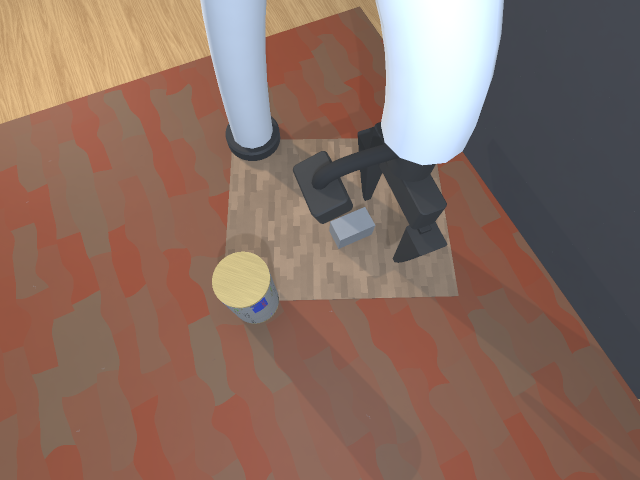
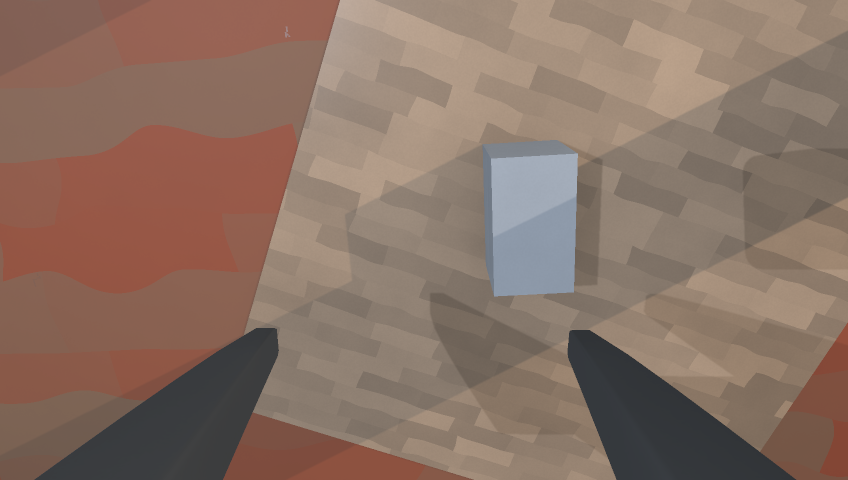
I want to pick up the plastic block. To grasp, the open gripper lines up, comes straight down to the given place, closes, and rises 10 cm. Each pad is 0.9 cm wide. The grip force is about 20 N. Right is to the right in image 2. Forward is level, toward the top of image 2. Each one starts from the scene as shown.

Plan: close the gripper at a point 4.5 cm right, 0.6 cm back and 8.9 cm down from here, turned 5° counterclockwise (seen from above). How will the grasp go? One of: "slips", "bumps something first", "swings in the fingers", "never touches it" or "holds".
holds

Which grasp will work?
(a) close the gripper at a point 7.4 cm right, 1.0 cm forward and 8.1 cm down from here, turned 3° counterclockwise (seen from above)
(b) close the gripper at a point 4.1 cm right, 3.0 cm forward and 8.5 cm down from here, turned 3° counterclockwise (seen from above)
(b)

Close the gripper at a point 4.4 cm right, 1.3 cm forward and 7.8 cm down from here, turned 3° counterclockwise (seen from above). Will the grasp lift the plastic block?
Yes.
